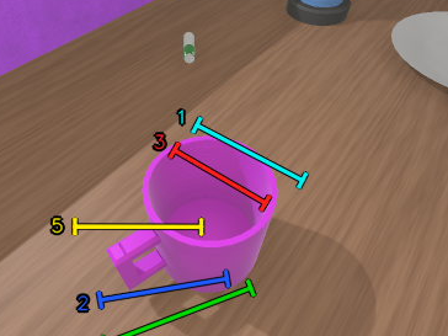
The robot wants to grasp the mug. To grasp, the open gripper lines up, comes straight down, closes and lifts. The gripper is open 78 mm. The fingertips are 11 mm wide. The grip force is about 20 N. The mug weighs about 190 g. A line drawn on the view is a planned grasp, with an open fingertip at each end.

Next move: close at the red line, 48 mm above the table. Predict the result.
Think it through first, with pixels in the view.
Open fingertips: (174, 150) and (265, 203)
Way in: a finger hits the mug at (273, 177).
Answer: A finger hits the mug on the way in.
